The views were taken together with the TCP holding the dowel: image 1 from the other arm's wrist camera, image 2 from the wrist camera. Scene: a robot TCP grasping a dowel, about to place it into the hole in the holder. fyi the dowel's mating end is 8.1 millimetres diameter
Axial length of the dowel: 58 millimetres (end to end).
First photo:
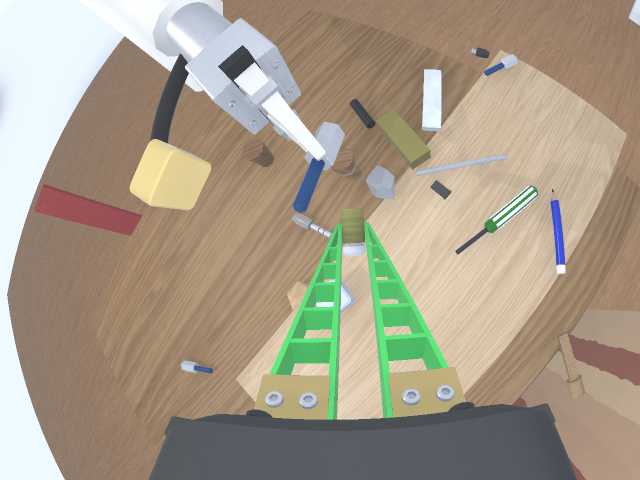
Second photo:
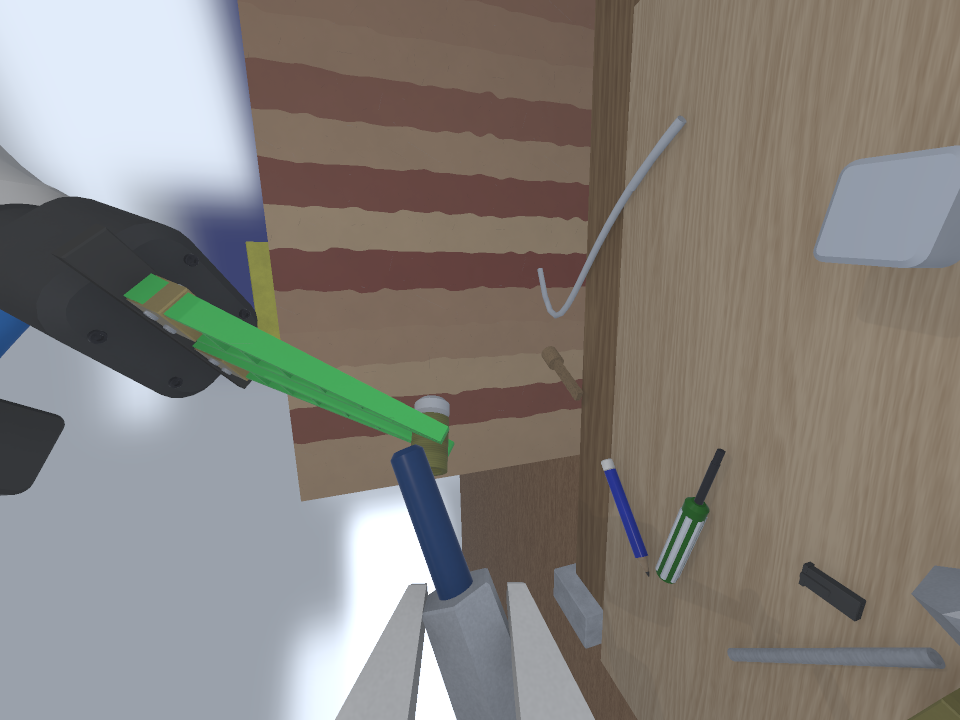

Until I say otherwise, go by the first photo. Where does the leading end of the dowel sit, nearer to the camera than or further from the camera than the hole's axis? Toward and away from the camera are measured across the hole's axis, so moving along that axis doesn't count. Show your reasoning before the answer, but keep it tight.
The first photo: tip at (298, 210), hole at (352, 209)
The second photo: tip at (404, 448), hole at (428, 471)
Let g be the gap along the axis, d the offset away from the first photo's camera, and s the offset to the right in the first photo
s ≈ -28.0 mm
In the first photo it looks 1.5 mm out along the axis: 1.0 g - 0.09 d - 0.01 s = 1.5
In the second photo it looks -5.8 mm across the axis (right is positive): 0.96 d + 0.28 s = -5.8
Solving: g = 1.4 mm, d = 2.1 mm
Answer: Further

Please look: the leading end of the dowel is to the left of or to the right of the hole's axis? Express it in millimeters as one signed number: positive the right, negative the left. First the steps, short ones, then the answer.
Tip at (298, 210), hole at (352, 209)
Gap along the axis ≈ 1.5 mm
Pushed straight in, it lands at (298, 212)
Its miss has a component of 53.5 px to the left
Scale that way ≈ 1.91 px/mm
Offset = 53.5 / 1.91 = 28.0 mm
Answer: -28.0

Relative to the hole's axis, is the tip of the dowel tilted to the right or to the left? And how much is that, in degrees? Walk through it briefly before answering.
Tip at (298, 210)
50 mm back along its center line: (327, 139)
If it were straight, that would be at (295, 121)
The difference has a component of 30.9 px to the right
At about 1.73 px/mm, that's 30.9 / 1.73 = 17.9 mm
Its tail end leans asin(17.9 / 50) = 21° that way, so its tip points to the left
Answer: Left, 21°

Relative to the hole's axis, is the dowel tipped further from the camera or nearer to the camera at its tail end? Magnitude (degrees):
Further, 21°

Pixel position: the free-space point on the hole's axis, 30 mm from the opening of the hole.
(348, 154)

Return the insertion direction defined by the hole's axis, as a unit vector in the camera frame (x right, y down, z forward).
[0.05, 1.00, 0.02]

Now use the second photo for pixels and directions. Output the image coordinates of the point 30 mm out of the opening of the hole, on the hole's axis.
(420, 587)

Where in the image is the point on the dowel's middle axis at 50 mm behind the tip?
(487, 674)

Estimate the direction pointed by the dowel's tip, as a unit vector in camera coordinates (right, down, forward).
[-0.39, -0.90, 0.19]

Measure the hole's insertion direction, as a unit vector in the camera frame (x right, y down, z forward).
[-0.01, -0.85, 0.52]

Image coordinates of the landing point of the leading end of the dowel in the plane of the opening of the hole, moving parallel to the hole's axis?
(405, 442)

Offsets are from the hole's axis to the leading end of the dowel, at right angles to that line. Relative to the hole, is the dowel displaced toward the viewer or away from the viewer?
Toward the viewer

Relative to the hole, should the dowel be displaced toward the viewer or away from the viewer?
Away from the viewer

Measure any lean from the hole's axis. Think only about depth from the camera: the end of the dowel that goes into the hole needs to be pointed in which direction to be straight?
Away from the camera

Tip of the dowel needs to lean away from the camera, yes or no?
Yes
